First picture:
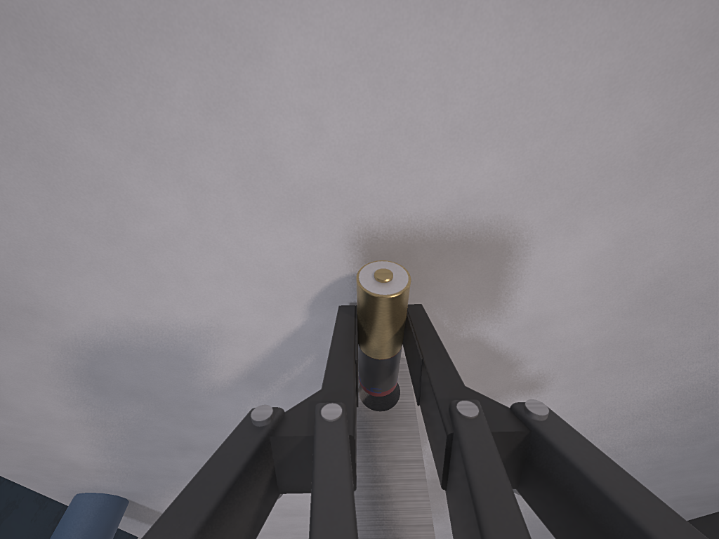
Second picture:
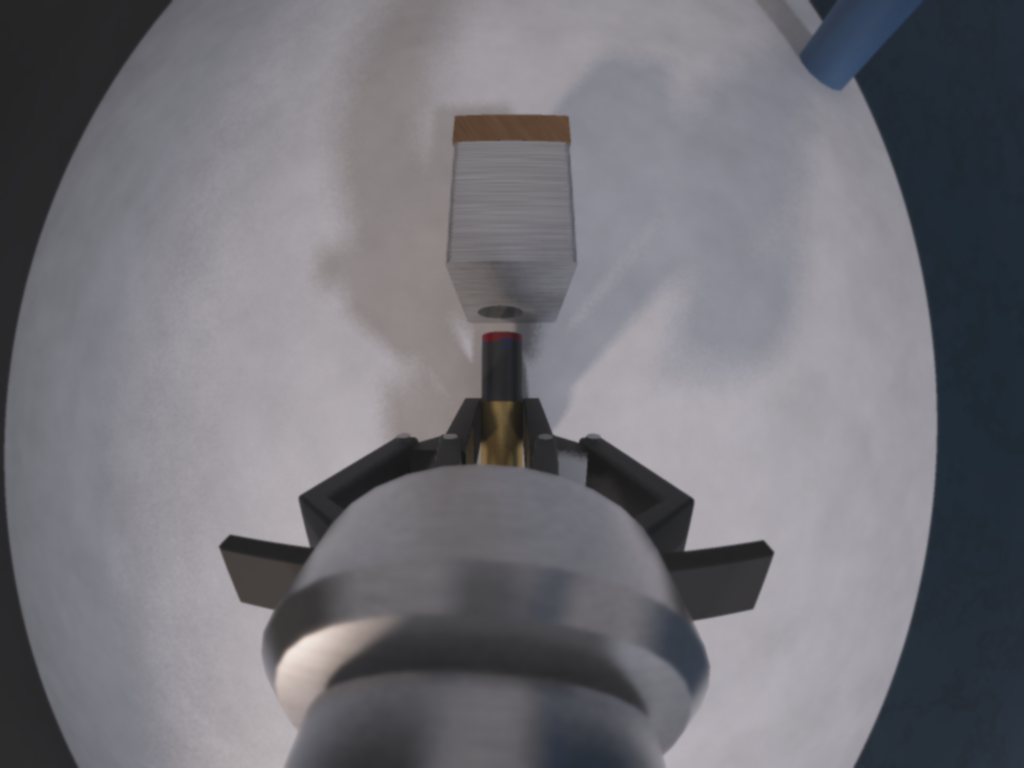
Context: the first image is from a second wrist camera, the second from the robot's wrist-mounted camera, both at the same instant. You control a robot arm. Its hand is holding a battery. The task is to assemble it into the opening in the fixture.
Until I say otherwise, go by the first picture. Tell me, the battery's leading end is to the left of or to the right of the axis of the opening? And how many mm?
Left, 0.9 mm

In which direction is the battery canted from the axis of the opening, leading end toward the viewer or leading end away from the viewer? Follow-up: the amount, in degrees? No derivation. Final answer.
0 degrees
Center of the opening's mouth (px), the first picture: (379,390)
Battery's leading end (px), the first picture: (378,378)
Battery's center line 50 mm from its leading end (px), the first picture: (381,307)
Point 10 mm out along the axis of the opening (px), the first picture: (379,380)
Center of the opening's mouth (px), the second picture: (500,312)
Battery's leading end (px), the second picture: (502,335)
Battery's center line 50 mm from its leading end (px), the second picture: (501,448)
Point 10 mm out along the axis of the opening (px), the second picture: (500,333)
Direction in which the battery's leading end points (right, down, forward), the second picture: [0.00, -0.99, 0.12]
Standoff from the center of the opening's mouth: 10.7 mm
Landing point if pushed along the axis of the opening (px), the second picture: (502,312)
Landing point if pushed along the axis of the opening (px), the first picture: (377,389)

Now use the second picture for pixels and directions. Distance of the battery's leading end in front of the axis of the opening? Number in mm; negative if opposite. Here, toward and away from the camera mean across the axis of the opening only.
-0.5

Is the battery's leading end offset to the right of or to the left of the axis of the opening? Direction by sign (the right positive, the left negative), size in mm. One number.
0.9

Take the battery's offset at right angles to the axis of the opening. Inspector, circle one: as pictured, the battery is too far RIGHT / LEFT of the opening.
Right
